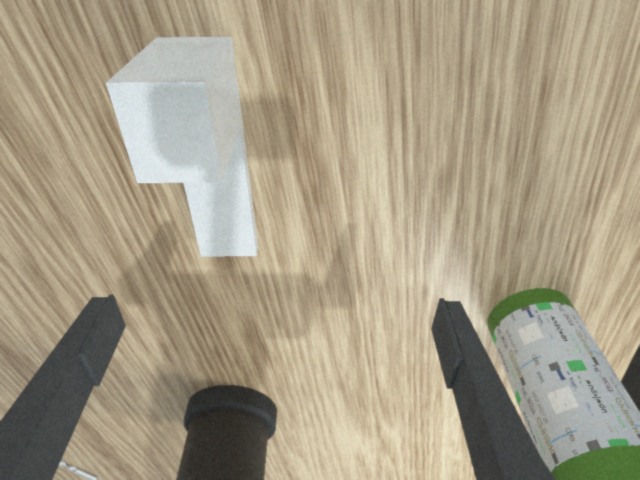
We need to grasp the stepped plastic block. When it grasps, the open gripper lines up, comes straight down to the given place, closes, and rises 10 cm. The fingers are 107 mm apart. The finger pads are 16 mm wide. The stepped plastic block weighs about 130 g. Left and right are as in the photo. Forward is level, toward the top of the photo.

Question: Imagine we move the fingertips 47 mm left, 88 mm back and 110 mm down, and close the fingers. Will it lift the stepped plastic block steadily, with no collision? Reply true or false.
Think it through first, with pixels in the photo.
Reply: Open fingertips: (147, 275) and (308, 277)
Their height above the table: 24 mm
Way in: clear.
Between the pads: nothing. They close 13 mm short of it.
Answer: false

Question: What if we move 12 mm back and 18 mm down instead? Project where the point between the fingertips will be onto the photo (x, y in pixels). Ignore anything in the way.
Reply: (283, 297)

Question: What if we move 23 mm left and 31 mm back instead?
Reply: (222, 366)

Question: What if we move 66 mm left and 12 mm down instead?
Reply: (99, 286)

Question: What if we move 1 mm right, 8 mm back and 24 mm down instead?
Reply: (287, 279)
